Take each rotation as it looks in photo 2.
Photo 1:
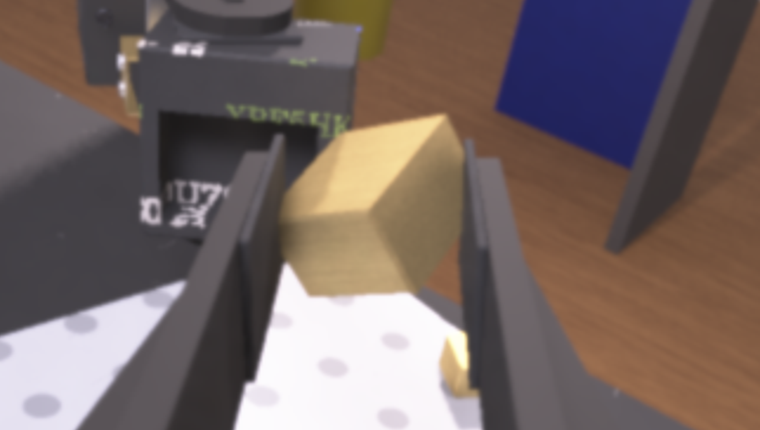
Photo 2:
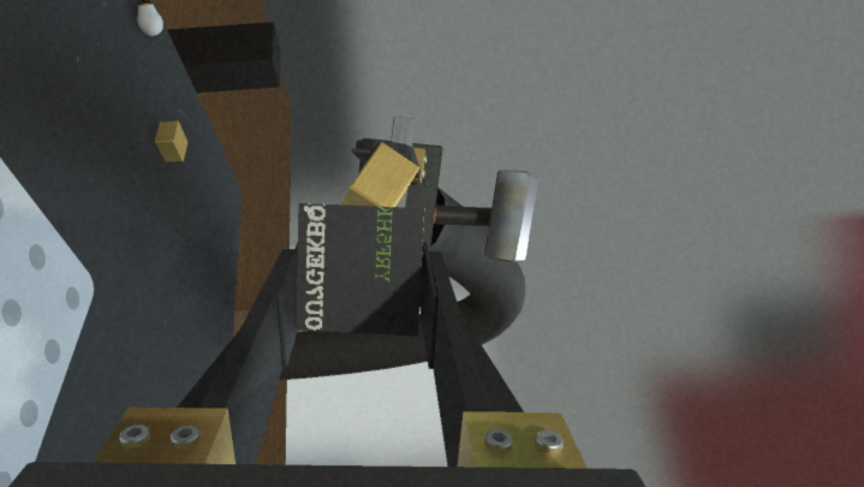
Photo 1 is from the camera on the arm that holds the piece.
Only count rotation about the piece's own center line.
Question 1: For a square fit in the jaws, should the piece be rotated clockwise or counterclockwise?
Counterclockwise
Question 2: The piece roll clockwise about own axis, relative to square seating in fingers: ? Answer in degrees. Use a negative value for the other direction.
30
